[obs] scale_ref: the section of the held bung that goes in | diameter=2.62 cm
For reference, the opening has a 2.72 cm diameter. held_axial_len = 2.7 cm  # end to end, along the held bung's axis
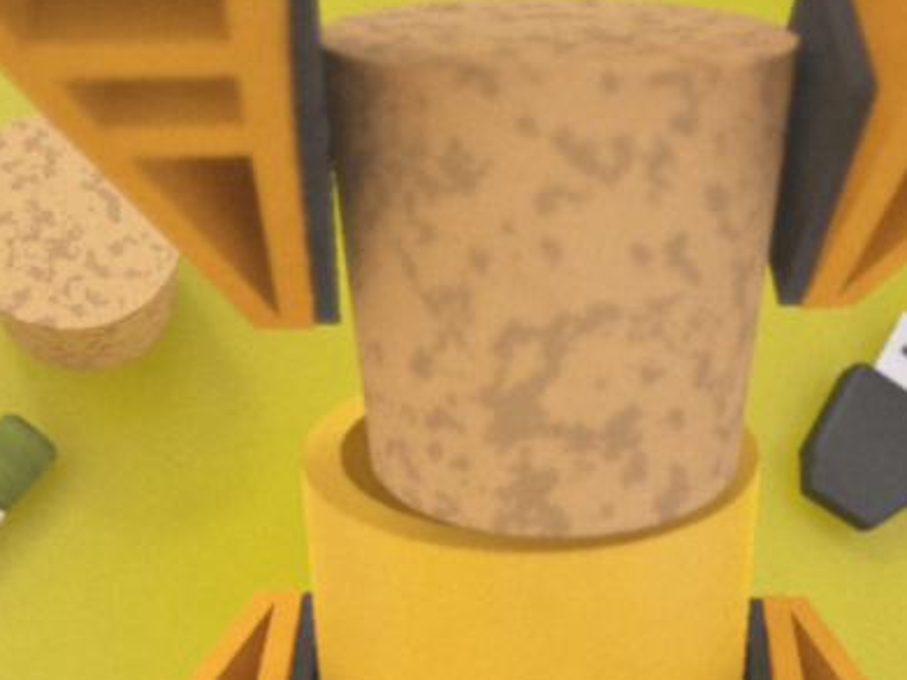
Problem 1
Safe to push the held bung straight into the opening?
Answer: No. Shift the held bung 1.6 mm left and 5.6 mm to the far side. Then guide it straight in.
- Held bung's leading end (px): (554, 450)
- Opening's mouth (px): (531, 444)
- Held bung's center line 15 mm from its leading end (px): (556, 231)
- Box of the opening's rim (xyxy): [339, 374, 721, 533]
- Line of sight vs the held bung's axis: 65°
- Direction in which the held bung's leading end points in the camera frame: [-0.01, 0.88, 0.48]
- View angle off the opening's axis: 66°
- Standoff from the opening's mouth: 2.1 mm
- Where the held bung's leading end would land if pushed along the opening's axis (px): (554, 478)
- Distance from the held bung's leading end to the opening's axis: 5.8 mm
